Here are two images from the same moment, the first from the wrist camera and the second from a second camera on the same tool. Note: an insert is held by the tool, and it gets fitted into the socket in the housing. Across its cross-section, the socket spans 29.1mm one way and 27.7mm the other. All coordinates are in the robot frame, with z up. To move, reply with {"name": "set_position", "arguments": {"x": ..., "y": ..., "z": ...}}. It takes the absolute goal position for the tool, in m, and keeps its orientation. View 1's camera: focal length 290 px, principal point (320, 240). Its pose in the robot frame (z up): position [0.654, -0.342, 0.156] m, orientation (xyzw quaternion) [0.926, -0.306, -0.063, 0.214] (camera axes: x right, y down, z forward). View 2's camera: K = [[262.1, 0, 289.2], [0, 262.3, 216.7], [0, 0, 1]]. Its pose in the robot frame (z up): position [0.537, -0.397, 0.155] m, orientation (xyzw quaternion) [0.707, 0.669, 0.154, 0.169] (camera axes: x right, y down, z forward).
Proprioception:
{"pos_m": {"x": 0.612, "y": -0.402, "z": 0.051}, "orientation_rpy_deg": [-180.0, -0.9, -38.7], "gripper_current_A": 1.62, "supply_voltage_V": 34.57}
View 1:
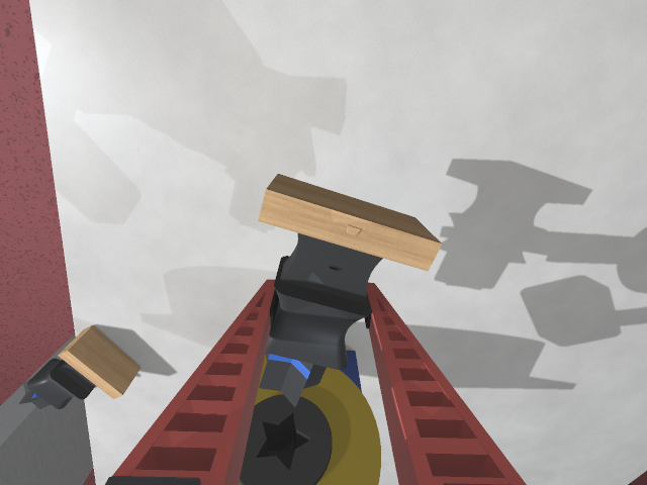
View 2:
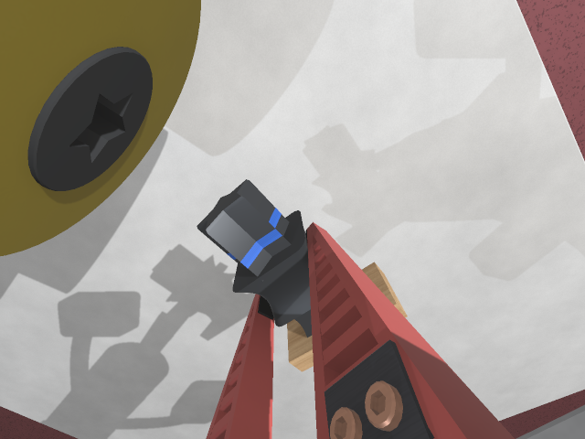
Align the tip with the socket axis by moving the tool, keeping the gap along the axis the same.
{"name": "set_position", "arguments": {"x": 0.610, "y": -0.400, "z": 0.051}}
